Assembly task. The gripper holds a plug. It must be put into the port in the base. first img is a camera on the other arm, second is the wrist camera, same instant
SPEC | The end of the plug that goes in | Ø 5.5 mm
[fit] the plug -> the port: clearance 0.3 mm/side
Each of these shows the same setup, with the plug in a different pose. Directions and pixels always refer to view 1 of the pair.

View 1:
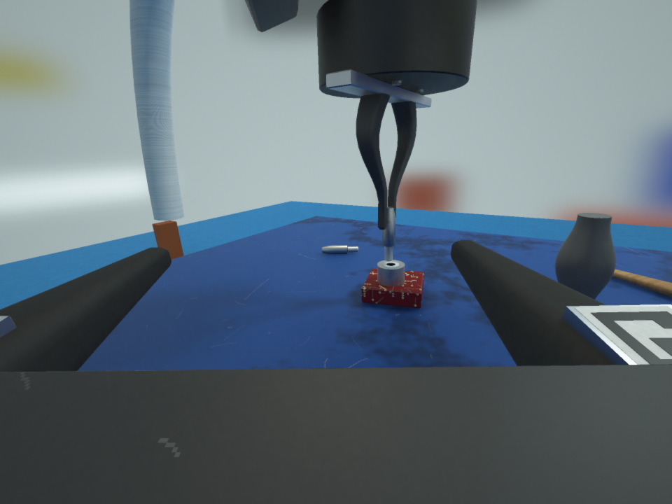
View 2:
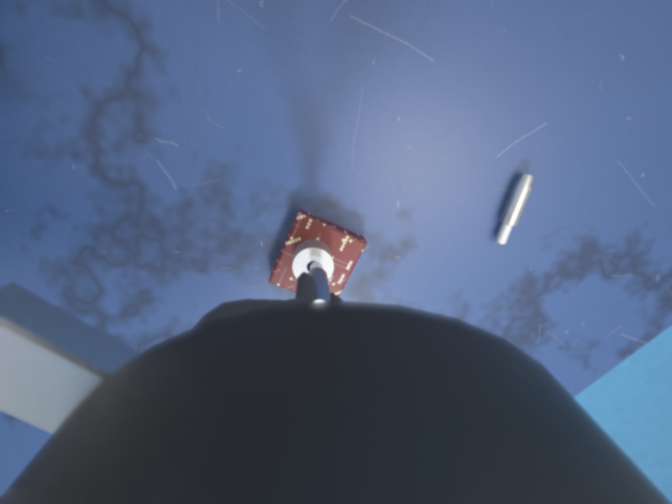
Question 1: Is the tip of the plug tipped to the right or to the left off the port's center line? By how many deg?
0°
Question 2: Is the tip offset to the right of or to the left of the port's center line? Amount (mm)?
left, 2 mm
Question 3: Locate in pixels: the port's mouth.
[390, 264]
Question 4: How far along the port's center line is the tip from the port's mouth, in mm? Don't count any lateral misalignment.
2 mm

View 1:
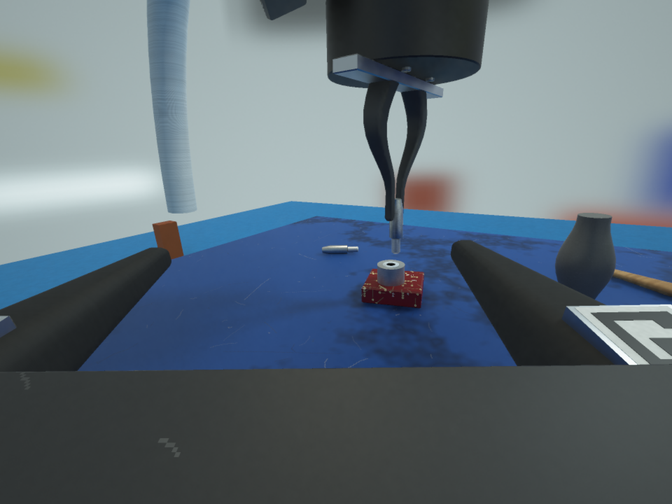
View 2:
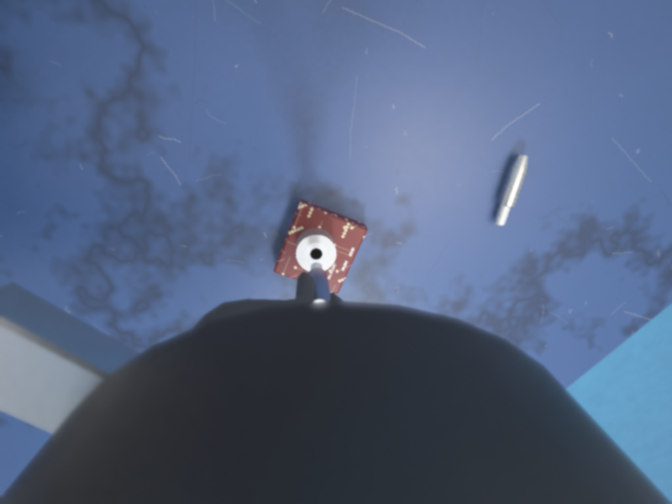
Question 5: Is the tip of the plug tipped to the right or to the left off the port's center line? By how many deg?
0°
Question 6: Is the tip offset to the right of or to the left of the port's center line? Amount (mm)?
right, 3 mm
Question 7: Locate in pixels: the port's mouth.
[390, 264]
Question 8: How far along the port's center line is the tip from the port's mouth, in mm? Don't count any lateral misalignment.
8 mm

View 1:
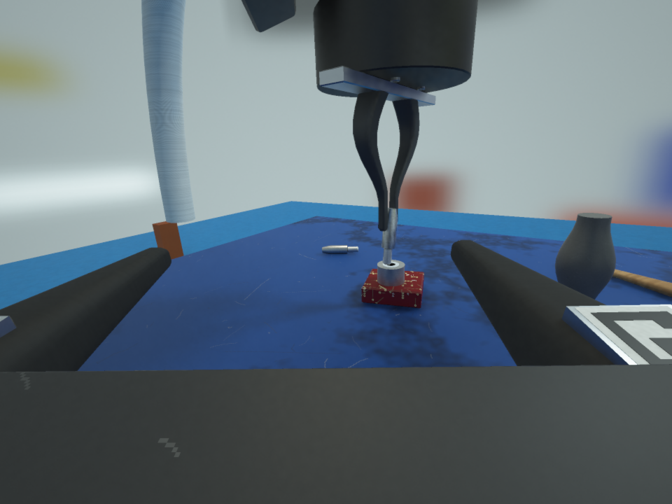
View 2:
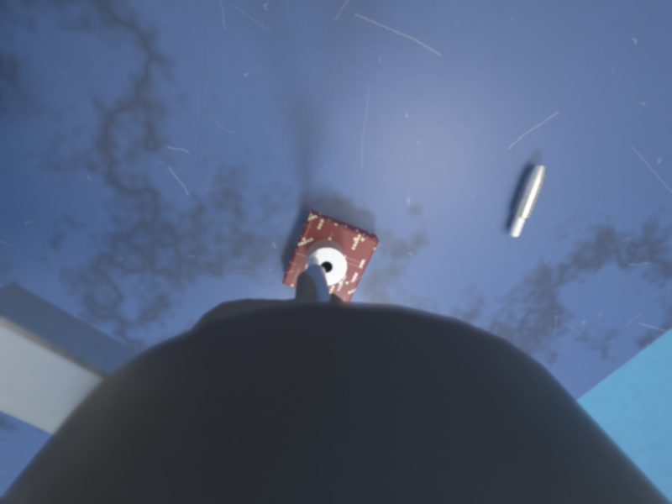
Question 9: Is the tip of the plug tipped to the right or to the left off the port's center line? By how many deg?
left, 5°
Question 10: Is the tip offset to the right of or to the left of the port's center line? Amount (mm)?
left, 3 mm
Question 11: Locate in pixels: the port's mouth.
[390, 264]
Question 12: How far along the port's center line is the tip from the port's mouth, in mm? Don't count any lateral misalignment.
3 mm
